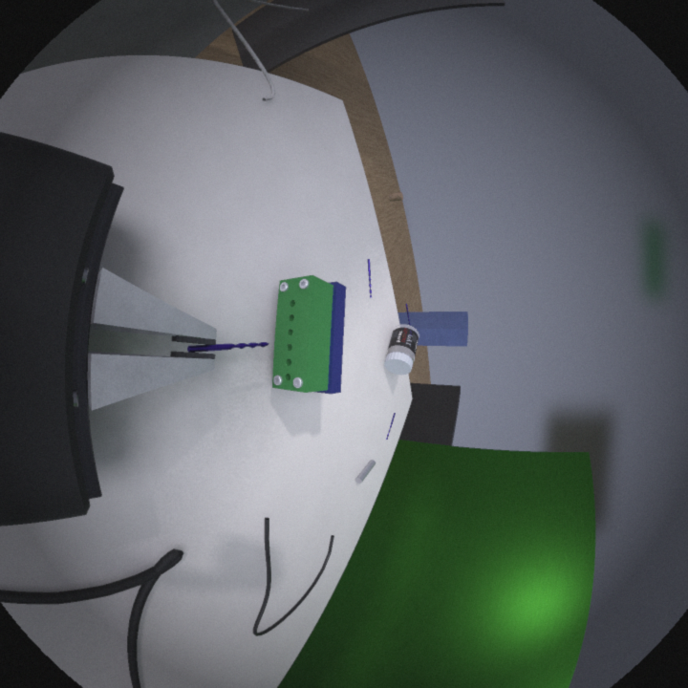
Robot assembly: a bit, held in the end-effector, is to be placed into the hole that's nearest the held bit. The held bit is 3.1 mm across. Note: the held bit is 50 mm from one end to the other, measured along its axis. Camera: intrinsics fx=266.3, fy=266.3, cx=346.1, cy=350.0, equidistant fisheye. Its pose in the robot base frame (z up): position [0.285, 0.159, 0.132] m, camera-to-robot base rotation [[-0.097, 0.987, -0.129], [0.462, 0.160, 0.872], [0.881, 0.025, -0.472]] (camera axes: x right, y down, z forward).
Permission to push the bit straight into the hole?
Not yet. Swing the bit's tail end 6.6° toward the top of the picture, pivoting on its leading end. Then push it straight in.

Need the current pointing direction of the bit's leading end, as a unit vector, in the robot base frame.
[-0.22, 0.98, 0.00]

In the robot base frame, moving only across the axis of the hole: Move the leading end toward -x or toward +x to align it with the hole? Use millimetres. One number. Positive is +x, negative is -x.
0.3

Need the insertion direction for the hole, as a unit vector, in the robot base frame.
[-0.10, 0.99, 0.00]

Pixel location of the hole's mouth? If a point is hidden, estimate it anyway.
(289, 347)

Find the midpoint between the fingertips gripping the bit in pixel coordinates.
(212, 349)

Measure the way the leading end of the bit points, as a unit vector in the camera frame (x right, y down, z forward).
[0.47, -0.06, 0.88]

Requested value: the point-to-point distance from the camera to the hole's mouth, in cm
16.6 cm

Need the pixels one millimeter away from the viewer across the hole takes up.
1.2

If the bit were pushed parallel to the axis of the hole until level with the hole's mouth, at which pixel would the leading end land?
(289, 346)
